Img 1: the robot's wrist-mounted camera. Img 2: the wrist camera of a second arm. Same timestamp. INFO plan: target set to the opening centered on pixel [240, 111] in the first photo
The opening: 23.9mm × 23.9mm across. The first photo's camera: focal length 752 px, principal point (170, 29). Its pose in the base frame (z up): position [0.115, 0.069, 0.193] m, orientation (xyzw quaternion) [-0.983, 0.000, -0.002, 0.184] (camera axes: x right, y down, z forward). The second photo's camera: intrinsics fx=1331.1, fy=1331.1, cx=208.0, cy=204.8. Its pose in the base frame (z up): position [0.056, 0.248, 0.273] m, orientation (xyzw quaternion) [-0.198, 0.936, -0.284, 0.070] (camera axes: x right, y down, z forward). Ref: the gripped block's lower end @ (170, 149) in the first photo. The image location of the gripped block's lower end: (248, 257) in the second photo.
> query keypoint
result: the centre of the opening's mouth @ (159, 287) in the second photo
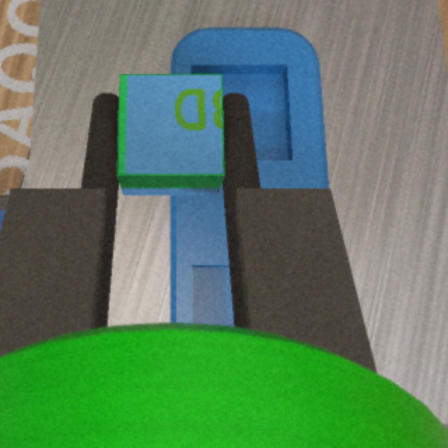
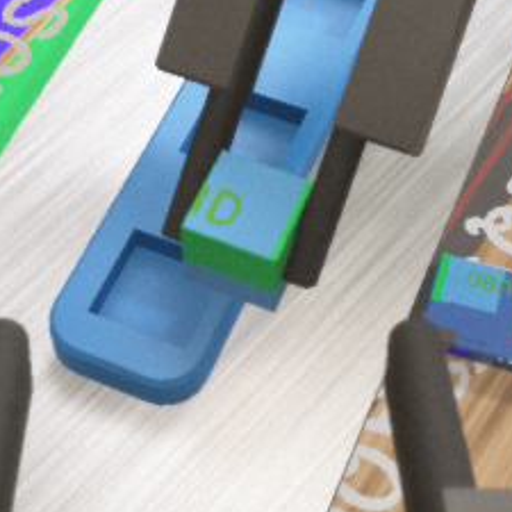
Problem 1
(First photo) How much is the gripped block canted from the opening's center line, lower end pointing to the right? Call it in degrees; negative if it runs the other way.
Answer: 0
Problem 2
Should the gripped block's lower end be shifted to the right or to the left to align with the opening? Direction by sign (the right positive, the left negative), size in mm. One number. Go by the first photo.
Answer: 16.9
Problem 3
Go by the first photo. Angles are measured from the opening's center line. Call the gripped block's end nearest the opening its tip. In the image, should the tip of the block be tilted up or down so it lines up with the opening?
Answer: up
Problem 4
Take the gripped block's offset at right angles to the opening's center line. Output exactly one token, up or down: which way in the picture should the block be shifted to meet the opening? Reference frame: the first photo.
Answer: up
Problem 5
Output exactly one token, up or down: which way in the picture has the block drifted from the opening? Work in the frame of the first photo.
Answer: down
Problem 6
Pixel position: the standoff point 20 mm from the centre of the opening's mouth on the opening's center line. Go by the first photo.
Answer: (248, 87)
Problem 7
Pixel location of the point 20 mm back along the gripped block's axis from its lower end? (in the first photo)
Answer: (170, 125)
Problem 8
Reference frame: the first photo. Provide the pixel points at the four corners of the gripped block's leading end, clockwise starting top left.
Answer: (125, 104), (216, 104), (218, 195), (123, 195)
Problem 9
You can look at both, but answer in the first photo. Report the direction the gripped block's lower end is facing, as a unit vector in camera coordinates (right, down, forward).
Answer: [0.00, 0.39, 0.92]
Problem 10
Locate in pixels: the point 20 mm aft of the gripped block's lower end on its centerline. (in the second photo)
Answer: (248, 208)
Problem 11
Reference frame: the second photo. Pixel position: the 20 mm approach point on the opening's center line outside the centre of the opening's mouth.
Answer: (154, 238)
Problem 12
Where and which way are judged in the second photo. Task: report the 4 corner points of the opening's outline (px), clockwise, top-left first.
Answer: (134, 228), (230, 263), (185, 350), (87, 311)
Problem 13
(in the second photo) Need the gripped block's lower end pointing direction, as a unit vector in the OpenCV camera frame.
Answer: [0.03, 0.54, 0.84]
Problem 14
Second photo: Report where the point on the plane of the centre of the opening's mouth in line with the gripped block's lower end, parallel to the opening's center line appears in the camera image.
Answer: (248, 274)
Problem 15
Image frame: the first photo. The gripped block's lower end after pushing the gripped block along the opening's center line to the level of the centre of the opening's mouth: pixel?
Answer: (170, 155)
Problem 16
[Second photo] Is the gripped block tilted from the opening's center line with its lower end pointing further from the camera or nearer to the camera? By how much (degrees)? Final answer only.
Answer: further, 1°
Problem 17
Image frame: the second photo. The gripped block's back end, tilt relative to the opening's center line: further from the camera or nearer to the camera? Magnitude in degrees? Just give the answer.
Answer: nearer, 1°
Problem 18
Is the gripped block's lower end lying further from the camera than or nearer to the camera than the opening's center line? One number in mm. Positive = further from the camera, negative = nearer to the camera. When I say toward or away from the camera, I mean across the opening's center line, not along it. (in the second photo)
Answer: 2.2
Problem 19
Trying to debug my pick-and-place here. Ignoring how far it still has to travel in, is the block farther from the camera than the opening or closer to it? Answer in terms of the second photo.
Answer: Farther
